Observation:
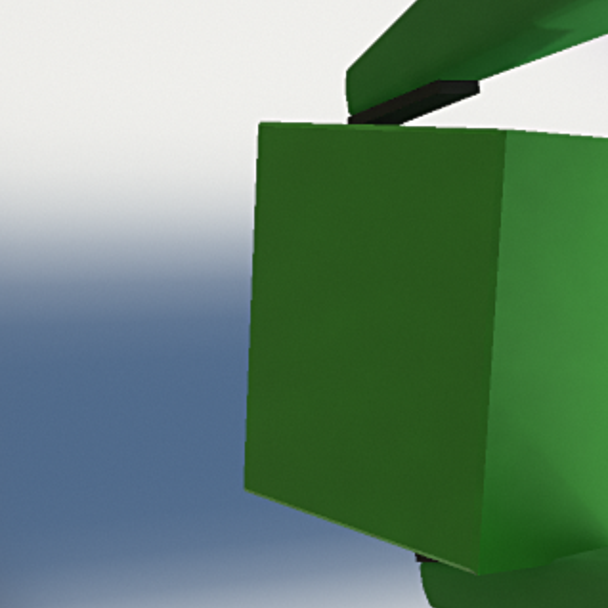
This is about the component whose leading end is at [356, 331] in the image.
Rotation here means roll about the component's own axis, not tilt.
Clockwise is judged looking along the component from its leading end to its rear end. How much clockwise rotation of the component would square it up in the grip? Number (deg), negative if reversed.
-14
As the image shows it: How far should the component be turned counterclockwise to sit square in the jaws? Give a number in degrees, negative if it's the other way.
14
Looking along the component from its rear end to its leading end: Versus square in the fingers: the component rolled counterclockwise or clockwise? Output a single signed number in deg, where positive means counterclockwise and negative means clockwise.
14
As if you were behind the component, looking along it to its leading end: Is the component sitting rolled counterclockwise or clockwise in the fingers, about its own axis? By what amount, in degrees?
Counterclockwise, 14°
